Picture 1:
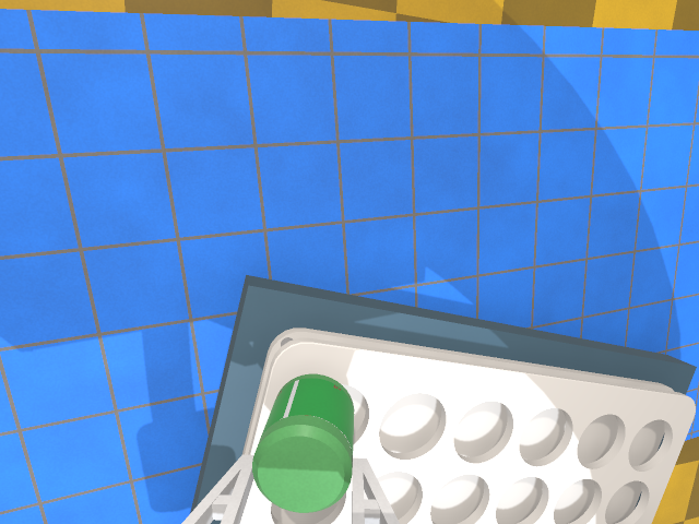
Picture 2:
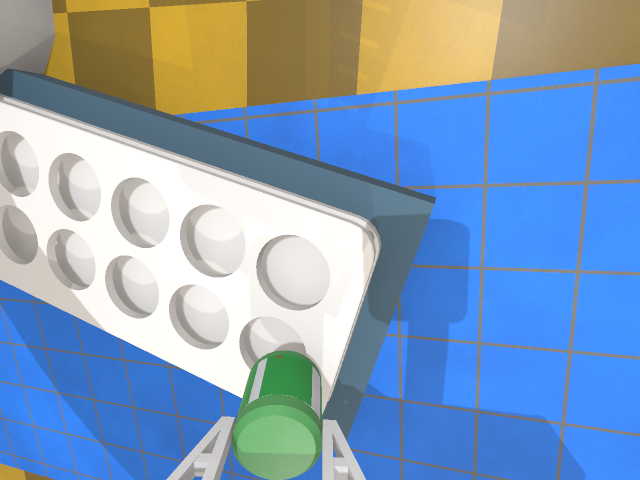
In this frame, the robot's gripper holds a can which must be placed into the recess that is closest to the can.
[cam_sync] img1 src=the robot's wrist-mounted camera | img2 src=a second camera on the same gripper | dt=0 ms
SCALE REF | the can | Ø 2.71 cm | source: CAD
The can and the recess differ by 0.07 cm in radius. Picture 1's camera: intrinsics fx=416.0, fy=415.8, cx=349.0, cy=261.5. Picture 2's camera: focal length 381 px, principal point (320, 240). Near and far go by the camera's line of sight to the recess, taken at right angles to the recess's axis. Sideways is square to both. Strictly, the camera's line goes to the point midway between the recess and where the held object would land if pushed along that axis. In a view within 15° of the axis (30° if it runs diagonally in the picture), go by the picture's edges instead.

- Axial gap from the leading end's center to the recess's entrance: 0.004 m
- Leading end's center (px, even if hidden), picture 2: (285, 379)
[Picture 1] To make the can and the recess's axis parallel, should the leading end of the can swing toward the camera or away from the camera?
Toward
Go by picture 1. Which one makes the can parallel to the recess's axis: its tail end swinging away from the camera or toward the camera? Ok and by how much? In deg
Away, 7°
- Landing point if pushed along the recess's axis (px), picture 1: (312, 402)
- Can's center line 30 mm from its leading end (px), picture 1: (302, 467)
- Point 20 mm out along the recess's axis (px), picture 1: (348, 456)
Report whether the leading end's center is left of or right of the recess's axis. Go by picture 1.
Left
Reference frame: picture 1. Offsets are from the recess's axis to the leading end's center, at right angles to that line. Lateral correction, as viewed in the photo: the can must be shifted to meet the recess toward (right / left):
Right
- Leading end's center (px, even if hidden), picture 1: (314, 407)
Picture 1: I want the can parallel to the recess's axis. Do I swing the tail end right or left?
Right
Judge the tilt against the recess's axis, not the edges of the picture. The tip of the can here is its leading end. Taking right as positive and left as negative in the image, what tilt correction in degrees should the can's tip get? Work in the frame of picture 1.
-17°
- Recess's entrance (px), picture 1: (332, 420)
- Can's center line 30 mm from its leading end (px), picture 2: (277, 441)
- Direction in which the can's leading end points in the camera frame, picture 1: [0.03, -0.20, 0.98]
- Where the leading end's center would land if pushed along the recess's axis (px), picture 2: (289, 373)
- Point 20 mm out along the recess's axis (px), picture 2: (246, 380)
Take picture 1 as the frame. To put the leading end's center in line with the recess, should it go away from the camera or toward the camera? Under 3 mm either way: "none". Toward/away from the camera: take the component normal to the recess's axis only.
Away
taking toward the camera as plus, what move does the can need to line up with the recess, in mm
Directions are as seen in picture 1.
-10 mm
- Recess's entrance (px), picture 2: (271, 350)
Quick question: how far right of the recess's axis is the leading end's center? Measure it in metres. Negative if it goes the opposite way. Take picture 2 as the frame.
0.011
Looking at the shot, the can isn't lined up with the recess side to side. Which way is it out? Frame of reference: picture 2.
Right
